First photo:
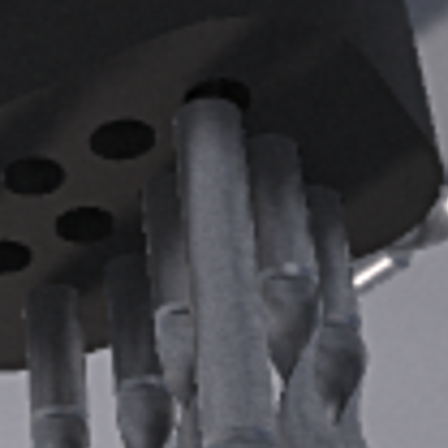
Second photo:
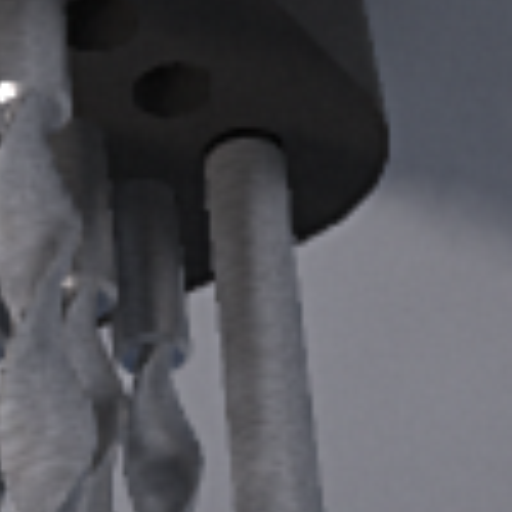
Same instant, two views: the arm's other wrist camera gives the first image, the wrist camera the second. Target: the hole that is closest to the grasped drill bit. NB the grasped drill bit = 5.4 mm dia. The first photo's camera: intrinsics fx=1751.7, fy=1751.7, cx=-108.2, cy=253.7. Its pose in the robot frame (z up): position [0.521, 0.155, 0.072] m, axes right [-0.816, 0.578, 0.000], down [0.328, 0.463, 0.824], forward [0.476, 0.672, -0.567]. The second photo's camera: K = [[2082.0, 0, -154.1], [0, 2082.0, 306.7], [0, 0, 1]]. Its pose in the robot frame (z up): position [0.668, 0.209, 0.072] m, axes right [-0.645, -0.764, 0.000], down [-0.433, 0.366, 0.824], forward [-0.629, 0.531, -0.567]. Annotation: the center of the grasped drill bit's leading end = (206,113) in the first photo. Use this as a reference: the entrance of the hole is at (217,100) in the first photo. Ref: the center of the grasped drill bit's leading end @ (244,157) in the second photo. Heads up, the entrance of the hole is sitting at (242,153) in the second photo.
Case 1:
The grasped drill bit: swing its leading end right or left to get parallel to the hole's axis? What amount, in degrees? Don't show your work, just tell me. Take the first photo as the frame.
left, 1.2°
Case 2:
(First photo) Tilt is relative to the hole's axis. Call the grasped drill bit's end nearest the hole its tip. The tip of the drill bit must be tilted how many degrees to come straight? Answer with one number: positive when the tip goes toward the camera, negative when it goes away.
-1.6°
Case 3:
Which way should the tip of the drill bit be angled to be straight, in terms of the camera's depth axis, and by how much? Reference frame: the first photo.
Away from the camera, 1.6°
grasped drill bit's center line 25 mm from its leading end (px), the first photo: (234,384)
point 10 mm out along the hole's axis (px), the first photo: (230,199)
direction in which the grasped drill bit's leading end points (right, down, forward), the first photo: [0.01, -0.84, 0.54]
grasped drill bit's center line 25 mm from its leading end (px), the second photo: (274,469)
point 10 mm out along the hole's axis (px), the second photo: (258,269)
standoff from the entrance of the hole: 0.0012 m
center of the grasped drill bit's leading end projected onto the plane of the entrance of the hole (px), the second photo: (242,144)
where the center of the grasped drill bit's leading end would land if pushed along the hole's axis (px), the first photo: (204,101)
